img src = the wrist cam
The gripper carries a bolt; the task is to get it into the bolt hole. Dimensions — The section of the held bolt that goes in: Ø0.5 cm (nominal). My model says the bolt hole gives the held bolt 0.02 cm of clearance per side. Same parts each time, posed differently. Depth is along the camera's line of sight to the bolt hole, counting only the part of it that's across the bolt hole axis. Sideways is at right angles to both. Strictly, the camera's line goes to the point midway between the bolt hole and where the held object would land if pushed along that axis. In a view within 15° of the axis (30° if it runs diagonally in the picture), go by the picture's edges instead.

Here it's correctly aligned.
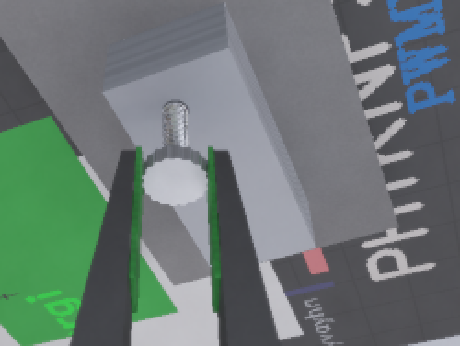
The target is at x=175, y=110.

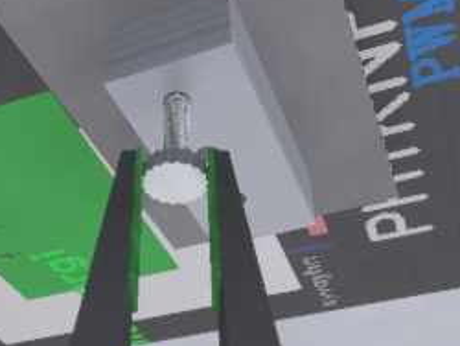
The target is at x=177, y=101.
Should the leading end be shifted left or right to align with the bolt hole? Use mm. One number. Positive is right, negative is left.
0.0

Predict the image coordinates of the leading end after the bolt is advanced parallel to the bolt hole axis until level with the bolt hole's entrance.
x=177, y=102

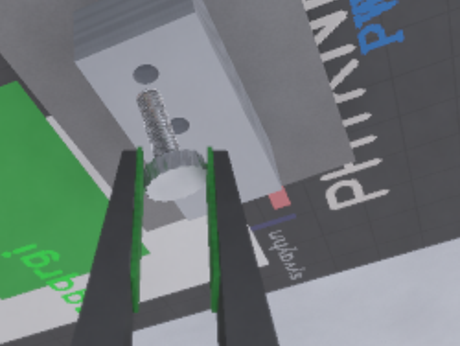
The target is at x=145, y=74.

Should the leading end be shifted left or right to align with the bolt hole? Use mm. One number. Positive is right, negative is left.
0.1

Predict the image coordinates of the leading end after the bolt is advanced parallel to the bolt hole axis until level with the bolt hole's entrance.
x=143, y=60

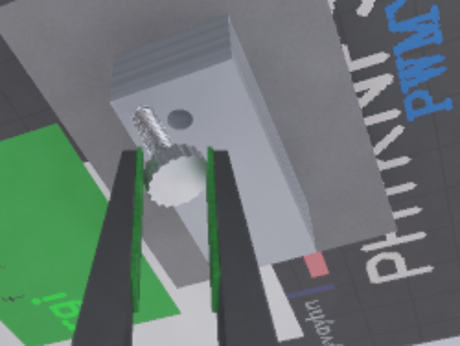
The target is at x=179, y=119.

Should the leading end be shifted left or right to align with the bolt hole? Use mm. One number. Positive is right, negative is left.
7.5

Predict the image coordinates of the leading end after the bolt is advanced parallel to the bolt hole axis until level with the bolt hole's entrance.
x=143, y=104

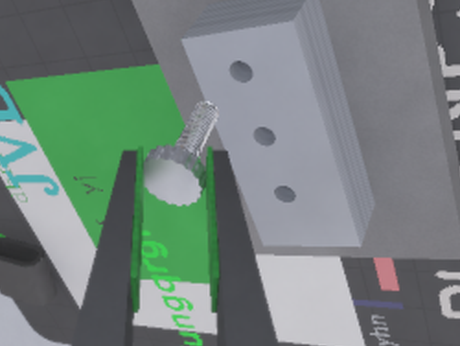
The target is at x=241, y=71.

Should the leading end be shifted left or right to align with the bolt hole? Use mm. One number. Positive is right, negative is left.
1.5

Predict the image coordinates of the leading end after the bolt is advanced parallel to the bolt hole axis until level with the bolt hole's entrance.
x=239, y=60
